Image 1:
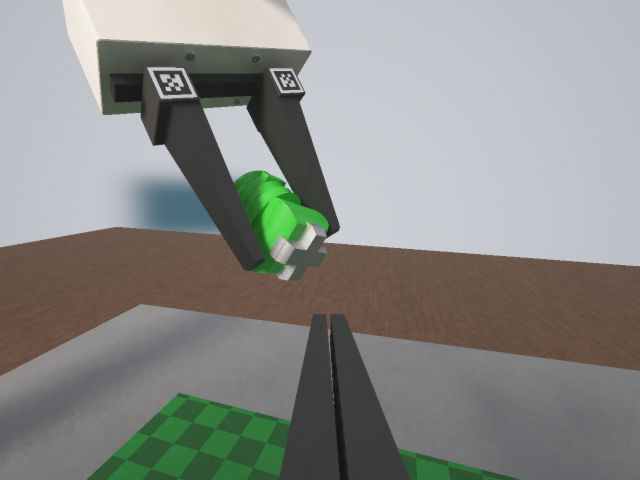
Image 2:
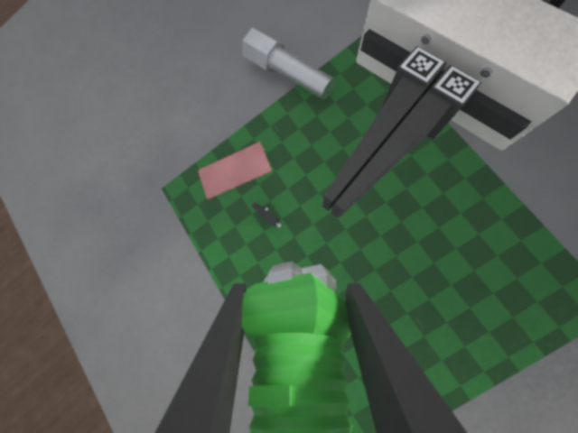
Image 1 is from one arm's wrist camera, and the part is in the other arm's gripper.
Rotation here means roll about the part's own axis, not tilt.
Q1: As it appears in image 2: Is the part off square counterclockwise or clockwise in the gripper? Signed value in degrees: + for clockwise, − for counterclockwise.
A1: -30.0
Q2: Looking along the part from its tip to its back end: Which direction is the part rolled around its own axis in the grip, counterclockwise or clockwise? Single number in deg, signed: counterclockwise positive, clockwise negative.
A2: -30.0
